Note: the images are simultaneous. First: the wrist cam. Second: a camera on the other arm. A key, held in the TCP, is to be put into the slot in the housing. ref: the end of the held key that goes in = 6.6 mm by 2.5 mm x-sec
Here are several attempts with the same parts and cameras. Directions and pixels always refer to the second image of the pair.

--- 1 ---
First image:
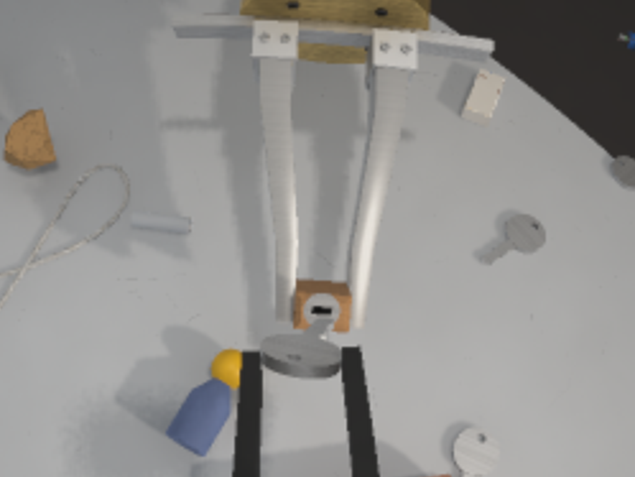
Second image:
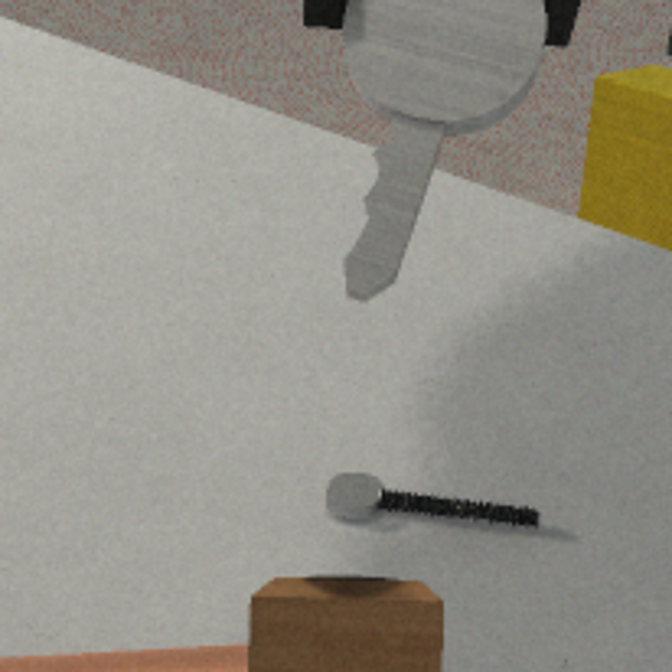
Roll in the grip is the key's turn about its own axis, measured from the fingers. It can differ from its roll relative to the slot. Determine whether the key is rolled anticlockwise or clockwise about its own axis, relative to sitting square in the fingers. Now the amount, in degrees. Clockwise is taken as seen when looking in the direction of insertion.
Clockwise, 10.2 deg
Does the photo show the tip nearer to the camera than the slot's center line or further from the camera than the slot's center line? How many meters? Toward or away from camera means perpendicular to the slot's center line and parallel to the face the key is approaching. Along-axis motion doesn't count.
Nearer, 0.0034 m
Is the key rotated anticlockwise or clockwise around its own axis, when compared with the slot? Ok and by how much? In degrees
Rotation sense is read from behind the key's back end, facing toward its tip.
Clockwise, 3.9 deg
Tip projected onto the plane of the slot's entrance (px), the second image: (347, 579)
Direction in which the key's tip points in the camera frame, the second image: [-0.30, 0.94, -0.18]
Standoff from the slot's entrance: 0.0299 m

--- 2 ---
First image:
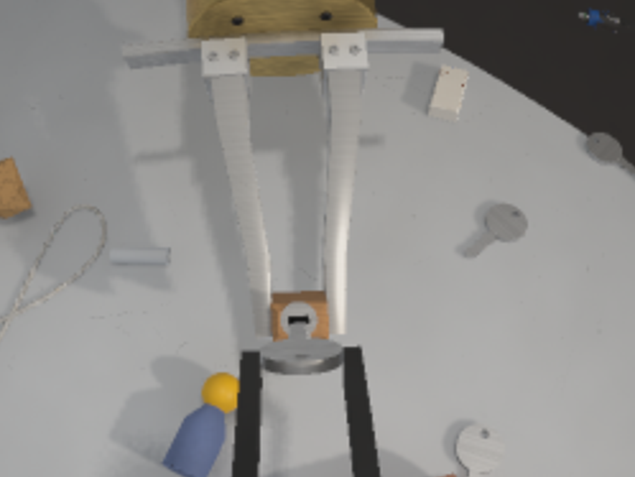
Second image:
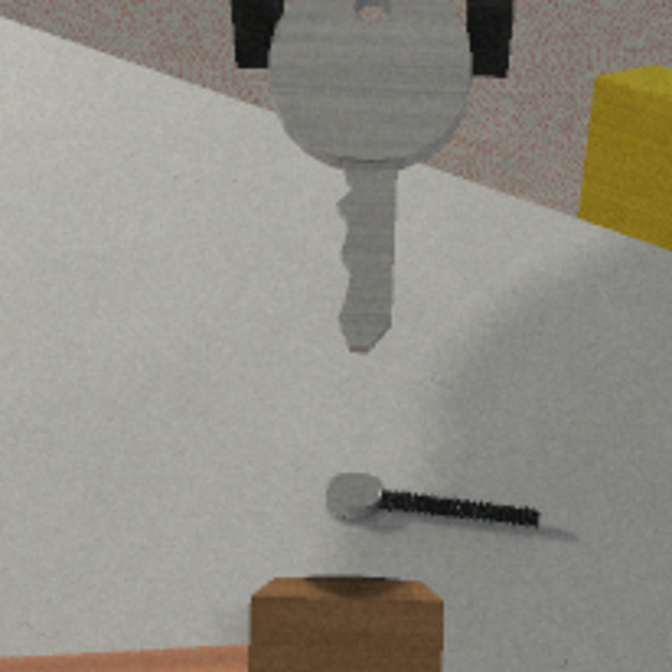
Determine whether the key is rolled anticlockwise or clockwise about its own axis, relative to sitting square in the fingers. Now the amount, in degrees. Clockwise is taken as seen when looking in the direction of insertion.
0.0 deg
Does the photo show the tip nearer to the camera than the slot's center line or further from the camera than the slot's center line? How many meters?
Nearer, 0.0028 m
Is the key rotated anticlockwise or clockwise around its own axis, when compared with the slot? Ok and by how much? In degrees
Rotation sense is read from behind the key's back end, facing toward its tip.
0.0 deg
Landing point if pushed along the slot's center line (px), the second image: (351, 580)
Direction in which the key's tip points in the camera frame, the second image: [-0.04, 0.99, -0.16]
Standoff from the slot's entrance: 0.0243 m

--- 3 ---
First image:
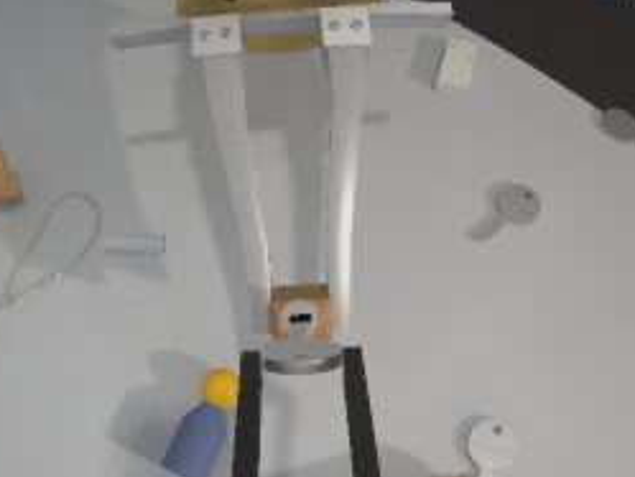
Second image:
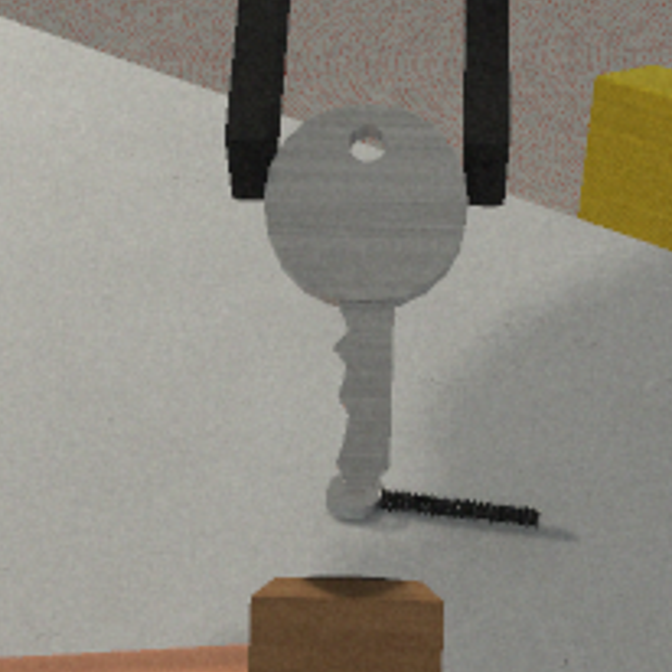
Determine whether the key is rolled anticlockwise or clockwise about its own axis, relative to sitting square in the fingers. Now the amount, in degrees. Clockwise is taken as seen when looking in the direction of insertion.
0.0 deg
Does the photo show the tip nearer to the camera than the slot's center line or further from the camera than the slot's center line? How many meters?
0.0000 m
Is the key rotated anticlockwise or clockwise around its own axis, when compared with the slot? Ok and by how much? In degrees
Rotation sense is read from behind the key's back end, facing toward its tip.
Clockwise, 0.8 deg
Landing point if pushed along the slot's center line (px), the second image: (354, 583)
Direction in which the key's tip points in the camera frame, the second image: [-0.03, 0.99, -0.11]
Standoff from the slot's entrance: 0.0096 m

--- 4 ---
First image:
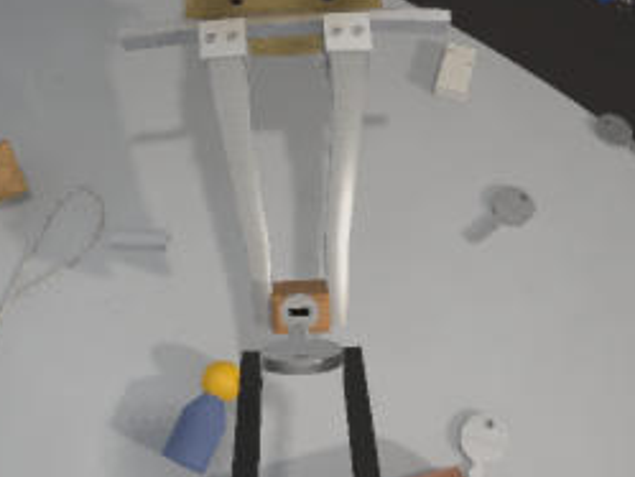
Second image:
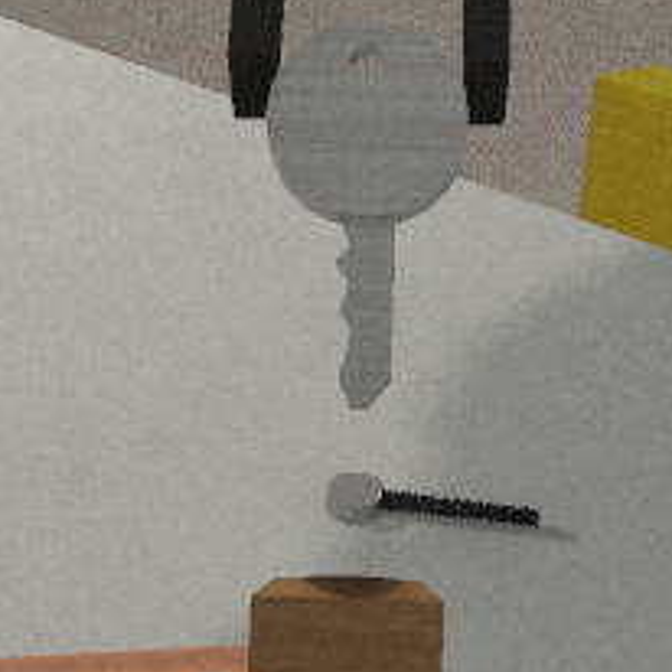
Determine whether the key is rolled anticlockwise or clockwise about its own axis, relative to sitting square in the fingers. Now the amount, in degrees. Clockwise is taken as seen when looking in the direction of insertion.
0.0 deg
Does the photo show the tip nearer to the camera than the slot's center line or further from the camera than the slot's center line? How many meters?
0.0000 m
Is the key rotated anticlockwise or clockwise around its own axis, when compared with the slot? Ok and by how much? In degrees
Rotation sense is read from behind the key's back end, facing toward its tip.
0.0 deg
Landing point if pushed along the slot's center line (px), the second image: (353, 582)
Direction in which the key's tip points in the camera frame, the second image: [-0.03, 0.99, -0.11]
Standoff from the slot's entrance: 0.0188 m

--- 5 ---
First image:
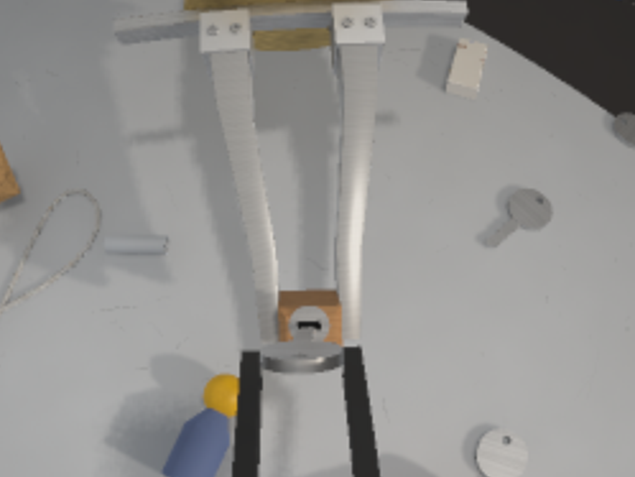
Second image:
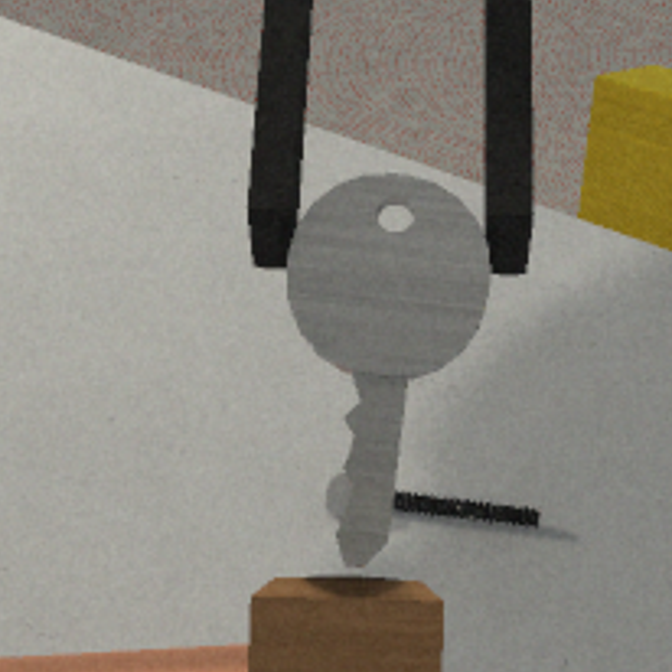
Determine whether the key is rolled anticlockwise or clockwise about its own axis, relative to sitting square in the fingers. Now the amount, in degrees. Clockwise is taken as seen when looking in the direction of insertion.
Clockwise, 0.7 deg
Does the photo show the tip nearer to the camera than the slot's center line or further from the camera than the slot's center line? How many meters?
Further, 0.0012 m
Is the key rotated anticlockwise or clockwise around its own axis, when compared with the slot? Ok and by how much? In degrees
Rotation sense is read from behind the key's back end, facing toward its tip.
Clockwise, 0.8 deg
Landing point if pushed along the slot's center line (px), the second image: (353, 584)
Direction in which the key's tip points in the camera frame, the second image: [-0.12, 0.99, -0.06]
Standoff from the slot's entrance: 0.0020 m
